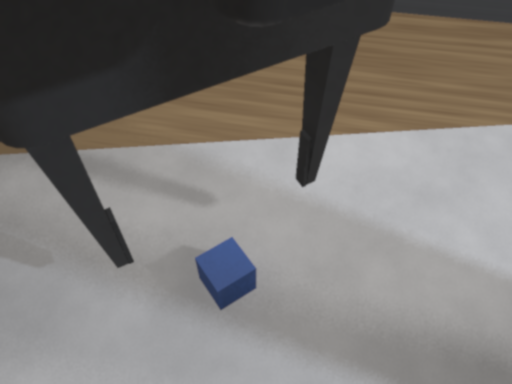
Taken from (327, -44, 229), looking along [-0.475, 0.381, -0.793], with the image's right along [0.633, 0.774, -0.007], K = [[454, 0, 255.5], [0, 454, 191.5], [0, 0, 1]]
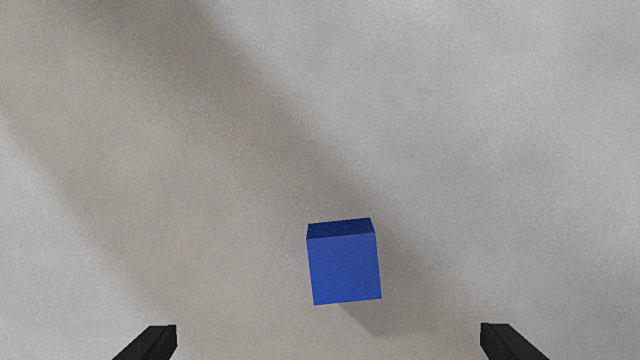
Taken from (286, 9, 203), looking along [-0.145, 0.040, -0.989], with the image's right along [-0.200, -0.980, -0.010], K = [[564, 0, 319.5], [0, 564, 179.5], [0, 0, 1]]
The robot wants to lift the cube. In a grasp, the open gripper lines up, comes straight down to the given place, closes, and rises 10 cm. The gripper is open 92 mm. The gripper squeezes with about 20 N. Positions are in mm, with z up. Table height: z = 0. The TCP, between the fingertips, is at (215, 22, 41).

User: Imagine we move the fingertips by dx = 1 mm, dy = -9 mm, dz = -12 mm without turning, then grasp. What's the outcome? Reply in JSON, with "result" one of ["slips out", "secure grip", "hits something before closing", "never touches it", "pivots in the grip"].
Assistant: {"result": "never touches it"}

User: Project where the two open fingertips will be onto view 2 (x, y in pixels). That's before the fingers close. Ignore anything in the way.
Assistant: (212, 311) and (497, 309)

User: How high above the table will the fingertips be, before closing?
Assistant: 29 mm
